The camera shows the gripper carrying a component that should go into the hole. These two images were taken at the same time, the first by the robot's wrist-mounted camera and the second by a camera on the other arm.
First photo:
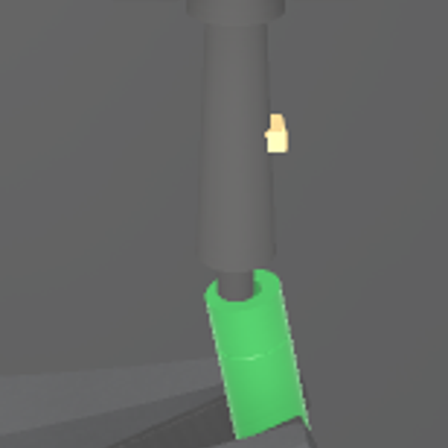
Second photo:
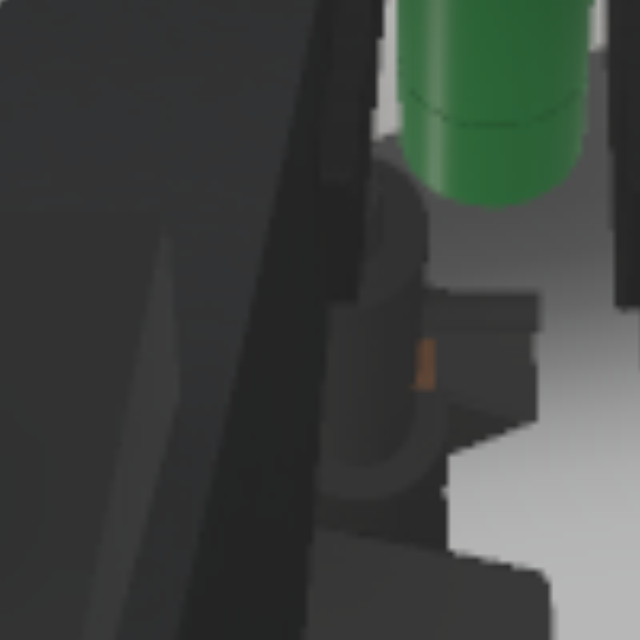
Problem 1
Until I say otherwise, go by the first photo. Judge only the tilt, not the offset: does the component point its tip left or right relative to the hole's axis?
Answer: left

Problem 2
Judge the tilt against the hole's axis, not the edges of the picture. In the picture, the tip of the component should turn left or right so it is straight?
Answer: right

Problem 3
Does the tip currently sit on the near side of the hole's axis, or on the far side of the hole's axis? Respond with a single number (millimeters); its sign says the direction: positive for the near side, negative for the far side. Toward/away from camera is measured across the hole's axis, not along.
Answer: +7.0
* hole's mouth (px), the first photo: [242, 289]
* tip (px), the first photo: [235, 292]
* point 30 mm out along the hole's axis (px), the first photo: [189, 39]
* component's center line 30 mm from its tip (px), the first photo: [235, 22]
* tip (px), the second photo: [338, 188]
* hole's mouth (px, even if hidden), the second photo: [491, 130]
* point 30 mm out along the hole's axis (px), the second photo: [483, 458]
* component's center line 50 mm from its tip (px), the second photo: [372, 511]
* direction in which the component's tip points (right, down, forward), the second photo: [0.02, -0.51, -0.86]
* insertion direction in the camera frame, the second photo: [0.02, -0.66, -0.75]
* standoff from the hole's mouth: 4.0 mm
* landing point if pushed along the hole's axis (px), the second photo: [335, 136]
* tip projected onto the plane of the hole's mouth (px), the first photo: [242, 325]
